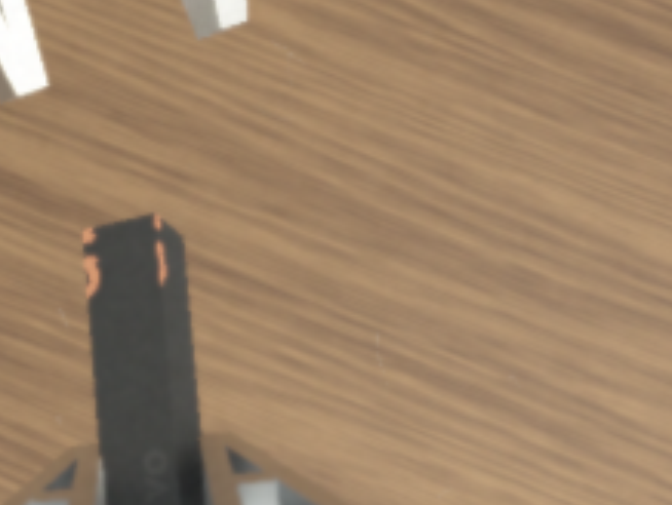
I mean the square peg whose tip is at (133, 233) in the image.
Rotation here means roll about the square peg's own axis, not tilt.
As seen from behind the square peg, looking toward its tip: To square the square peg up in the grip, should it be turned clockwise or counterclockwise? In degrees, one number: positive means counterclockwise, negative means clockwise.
-20.8
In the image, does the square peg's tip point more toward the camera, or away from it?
away
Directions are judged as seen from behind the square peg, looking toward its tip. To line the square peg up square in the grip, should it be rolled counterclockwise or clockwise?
clockwise
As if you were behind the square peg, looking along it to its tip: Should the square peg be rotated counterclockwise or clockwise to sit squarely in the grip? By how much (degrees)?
clockwise, 20.8°
